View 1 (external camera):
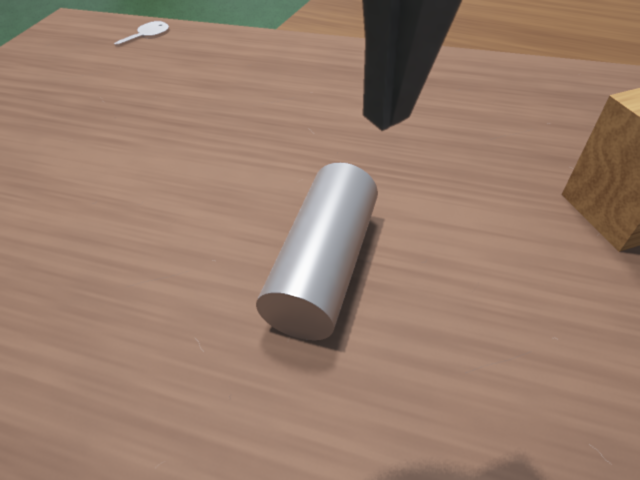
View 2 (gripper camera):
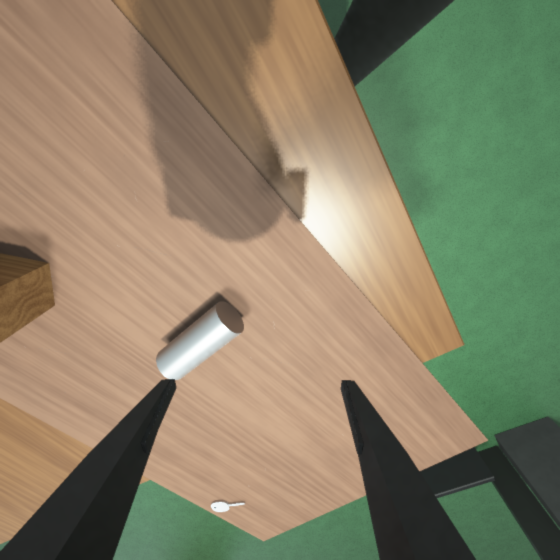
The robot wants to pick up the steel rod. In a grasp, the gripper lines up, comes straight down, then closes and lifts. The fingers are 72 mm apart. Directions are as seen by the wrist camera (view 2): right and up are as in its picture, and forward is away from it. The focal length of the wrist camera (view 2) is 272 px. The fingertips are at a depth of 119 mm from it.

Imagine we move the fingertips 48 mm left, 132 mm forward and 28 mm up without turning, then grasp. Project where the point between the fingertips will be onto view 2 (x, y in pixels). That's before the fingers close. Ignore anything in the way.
(217, 298)

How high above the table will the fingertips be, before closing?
17 mm

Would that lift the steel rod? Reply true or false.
false

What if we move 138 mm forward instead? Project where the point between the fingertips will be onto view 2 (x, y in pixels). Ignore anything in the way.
(270, 327)

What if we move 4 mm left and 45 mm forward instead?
(257, 355)

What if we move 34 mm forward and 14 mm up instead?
(263, 336)

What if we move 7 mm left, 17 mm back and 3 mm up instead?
(235, 393)

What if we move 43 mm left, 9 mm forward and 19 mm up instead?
(168, 335)

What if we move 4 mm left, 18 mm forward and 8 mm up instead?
(253, 353)

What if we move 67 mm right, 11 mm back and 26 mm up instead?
(424, 329)

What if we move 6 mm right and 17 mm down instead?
(271, 421)
